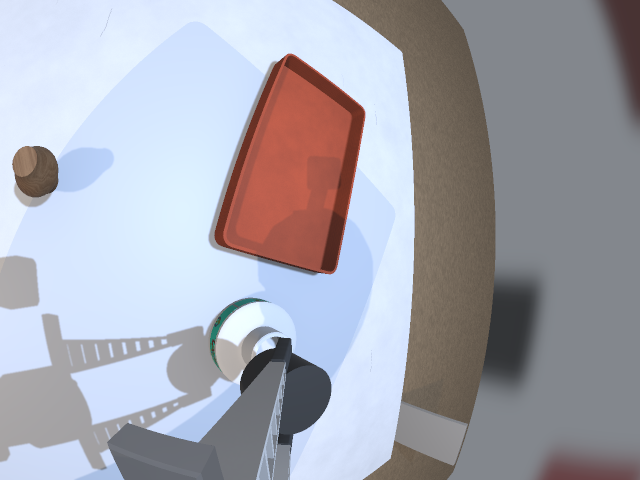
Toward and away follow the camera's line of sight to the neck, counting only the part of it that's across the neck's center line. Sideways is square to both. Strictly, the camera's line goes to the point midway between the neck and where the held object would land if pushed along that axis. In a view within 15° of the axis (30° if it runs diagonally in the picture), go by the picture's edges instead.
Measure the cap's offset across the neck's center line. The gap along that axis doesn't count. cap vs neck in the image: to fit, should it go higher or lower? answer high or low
high

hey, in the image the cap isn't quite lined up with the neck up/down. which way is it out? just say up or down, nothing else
down

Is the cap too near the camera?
Yes
